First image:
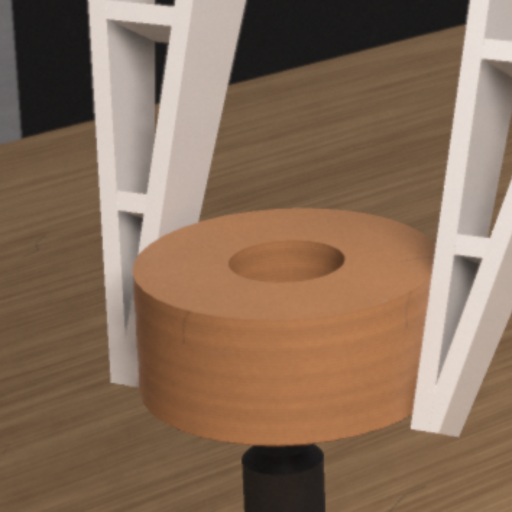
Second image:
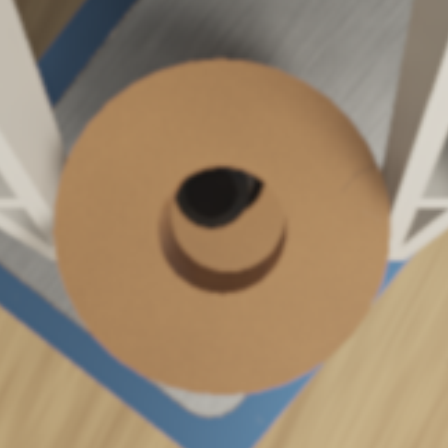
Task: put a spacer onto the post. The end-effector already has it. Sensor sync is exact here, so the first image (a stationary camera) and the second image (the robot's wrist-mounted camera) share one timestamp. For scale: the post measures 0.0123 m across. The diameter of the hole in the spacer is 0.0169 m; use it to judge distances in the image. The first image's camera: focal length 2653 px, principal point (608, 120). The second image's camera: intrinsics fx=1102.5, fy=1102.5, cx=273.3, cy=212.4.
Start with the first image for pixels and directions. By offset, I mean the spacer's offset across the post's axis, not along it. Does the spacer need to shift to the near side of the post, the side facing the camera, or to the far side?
far
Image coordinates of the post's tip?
(282, 444)
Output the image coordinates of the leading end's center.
(291, 382)
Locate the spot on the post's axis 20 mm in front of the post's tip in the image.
(277, 321)
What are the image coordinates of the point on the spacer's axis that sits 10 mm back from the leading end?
(289, 319)
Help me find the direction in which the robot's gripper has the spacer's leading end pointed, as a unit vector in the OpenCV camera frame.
[0.00, 0.95, 0.31]
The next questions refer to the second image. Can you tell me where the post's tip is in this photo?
(211, 192)
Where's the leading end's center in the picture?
(228, 214)
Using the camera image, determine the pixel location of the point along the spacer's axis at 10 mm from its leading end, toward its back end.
(225, 222)
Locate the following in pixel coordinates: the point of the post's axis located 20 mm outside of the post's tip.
(203, 204)
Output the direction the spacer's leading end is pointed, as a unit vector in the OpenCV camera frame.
[0.00, -0.10, 0.99]
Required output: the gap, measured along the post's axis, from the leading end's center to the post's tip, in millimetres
11.7
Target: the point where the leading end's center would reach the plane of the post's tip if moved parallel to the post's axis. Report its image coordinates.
(231, 206)
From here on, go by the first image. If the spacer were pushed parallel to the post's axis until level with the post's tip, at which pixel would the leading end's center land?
(294, 454)
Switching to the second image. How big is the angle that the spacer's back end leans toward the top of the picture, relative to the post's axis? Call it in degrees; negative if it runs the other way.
0
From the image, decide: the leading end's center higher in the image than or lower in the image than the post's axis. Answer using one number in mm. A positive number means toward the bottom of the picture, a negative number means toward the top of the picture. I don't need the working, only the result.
+2.3
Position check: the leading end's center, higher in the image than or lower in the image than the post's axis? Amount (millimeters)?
2.3 mm lower
